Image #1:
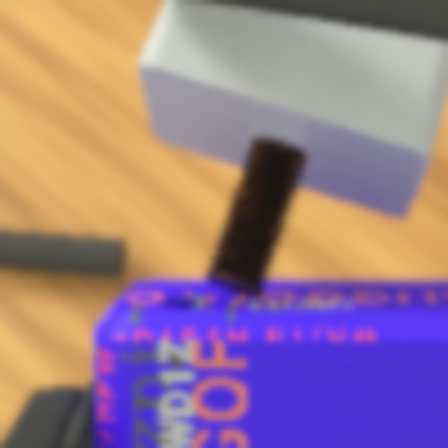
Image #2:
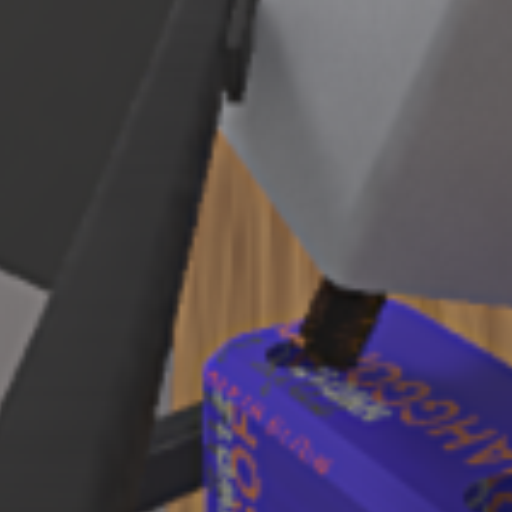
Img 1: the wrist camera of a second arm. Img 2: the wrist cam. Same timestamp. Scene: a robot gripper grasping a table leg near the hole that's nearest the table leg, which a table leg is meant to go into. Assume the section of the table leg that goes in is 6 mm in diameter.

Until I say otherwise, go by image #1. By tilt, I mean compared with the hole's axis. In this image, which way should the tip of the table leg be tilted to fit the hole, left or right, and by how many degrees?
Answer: Right, 19.1 degrees

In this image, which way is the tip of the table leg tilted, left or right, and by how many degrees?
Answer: Left, 19.1 degrees

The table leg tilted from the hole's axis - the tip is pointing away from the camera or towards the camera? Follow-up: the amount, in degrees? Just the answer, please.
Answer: 18.1 degrees towards

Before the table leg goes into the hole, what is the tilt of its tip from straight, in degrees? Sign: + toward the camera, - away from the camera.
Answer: +18.1°

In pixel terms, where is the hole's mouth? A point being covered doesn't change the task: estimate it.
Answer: [196, 302]

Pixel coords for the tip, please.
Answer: [233, 287]

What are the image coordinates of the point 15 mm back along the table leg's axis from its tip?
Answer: [284, 138]

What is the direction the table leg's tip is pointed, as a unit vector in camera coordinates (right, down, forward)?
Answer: [-0.31, 0.91, -0.28]

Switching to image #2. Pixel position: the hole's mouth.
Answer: [304, 353]

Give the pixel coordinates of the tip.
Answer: [326, 350]

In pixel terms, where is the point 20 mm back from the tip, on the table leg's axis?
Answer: [420, 144]

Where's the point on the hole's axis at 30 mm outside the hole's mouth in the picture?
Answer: [294, 8]

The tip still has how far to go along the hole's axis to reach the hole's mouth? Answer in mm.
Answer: 1.3 mm

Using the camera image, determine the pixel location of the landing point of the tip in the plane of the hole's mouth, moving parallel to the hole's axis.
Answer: [326, 365]

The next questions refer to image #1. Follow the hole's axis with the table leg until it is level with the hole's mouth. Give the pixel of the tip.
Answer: [233, 301]

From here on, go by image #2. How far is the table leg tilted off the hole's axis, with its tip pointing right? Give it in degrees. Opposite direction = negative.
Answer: -25.0

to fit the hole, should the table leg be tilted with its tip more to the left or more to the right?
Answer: right

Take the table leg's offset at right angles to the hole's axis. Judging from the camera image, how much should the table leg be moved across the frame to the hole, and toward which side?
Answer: 1.9 mm toward the left

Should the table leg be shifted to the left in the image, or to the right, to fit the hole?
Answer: It should be shifted to the left.
